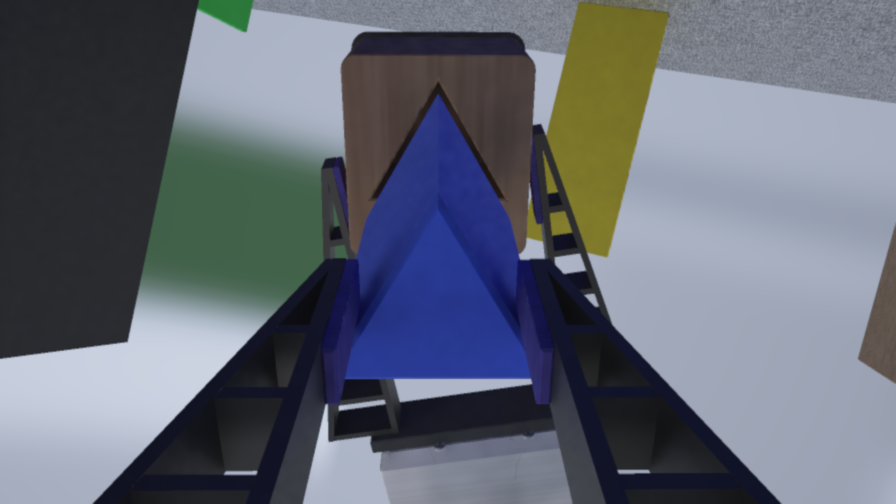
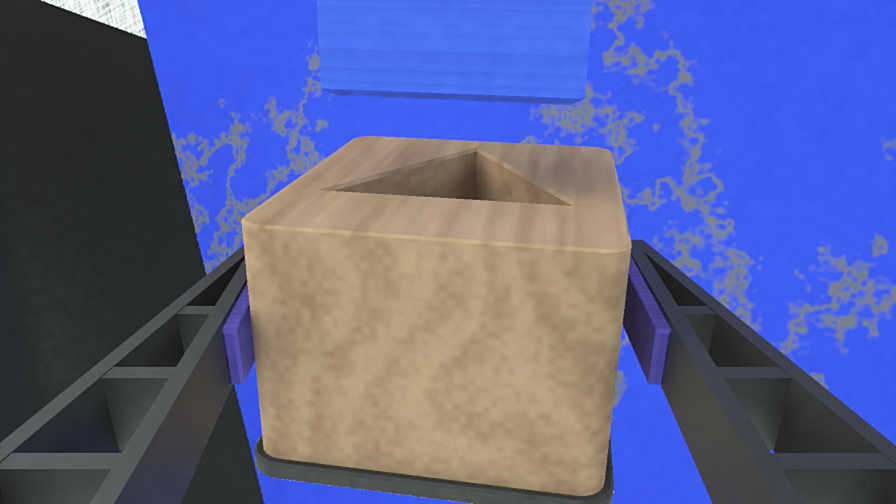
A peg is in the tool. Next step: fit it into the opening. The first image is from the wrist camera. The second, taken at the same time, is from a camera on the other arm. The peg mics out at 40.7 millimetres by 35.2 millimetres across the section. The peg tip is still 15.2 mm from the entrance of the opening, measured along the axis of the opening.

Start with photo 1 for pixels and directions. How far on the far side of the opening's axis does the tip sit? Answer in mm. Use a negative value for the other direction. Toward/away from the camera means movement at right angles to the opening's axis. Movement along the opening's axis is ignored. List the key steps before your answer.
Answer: Photo 1: tip at x=438, y=177, opening at x=438, y=161
Photo 2: tip at x=460, y=90, opening at x=458, y=177
Let g be the gap along the axis, d the offset away from photo 1's camera, and s the offset to the right in photo 1
s ≈ 0.0 mm
In photo 1 it looks 4.3 mm out along the axis: 0.29 g + 0.96 d = 4.3
In photo 2 it looks 14.6 mm out along the axis: 0.97 g - 0.26 d - 0.04 s = 14.6
Solving: g = 15.0 mm, d = -0.1 mm
So: -0.1
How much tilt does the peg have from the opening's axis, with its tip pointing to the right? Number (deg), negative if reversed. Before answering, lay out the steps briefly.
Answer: Tip at x=438, y=177
50 mm back along its center line: x=438, y=249
If it were straight, that would be at x=438, y=249
The difference has a component of 0.0 px to the left
At about 4.68 px/mm, that's 0.0 / 4.68 = 0.0 mm
Its back end leans asin(0.0 / 50) = 0° that way
So: 0
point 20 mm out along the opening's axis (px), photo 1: x=438, y=182
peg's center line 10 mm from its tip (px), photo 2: x=461, y=28
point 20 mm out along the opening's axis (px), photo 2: x=461, y=60
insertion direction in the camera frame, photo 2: [-0.01, 0.93, 0.36]
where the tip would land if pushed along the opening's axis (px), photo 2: x=458, y=177
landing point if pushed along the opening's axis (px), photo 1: x=438, y=161
